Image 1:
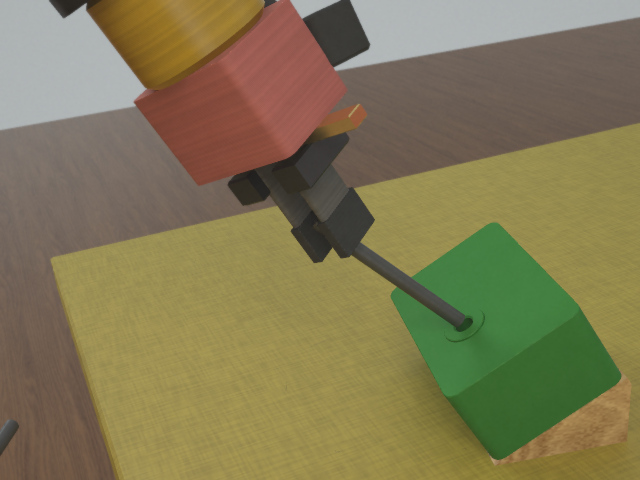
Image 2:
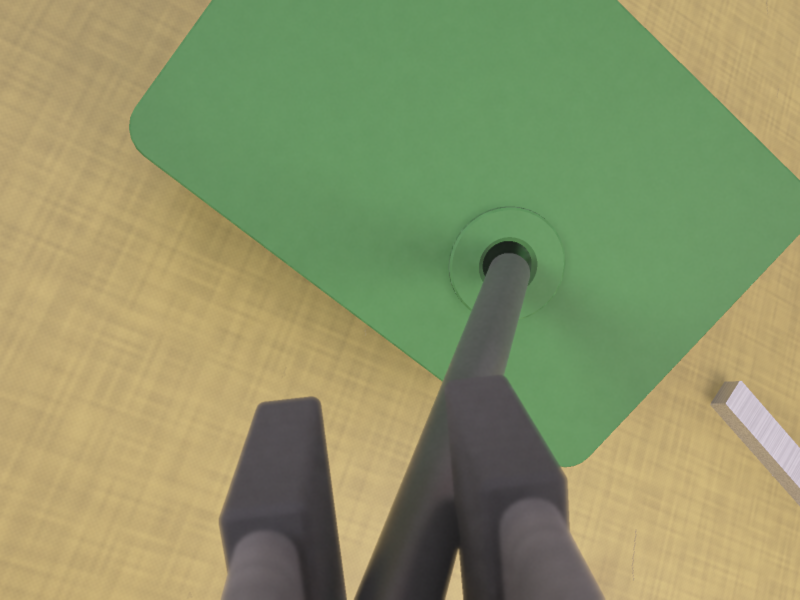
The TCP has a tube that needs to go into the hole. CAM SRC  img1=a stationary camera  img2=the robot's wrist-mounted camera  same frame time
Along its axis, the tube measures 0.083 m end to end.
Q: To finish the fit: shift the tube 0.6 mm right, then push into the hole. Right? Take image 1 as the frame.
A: Not yet. Tilt the tube's rear end 18 deg right and 10 deg closer to the camera, pivoting on its leading end. Then make that move, and slide it straight in.
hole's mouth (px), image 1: (463, 323)
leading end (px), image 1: (459, 321)
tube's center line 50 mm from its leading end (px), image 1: (374, 261)
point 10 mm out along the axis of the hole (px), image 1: (452, 308)
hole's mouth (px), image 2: (508, 266)
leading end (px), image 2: (509, 272)
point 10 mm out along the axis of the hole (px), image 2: (521, 280)
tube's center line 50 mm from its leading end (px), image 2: (455, 434)
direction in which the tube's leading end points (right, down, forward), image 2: [0.26, -0.40, 0.88]
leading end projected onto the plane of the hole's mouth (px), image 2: (506, 269)
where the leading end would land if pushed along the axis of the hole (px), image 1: (462, 324)
